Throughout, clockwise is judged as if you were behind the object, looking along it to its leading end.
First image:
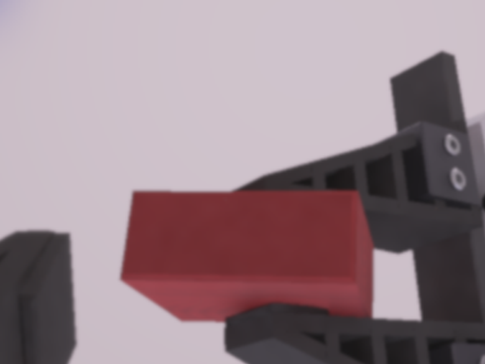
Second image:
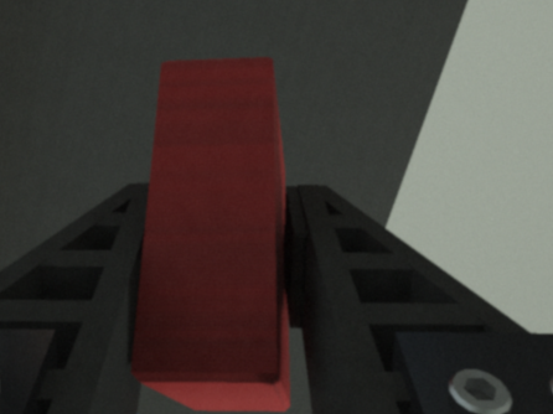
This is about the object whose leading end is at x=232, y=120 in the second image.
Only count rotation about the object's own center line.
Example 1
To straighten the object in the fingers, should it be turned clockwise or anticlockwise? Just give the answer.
Clockwise
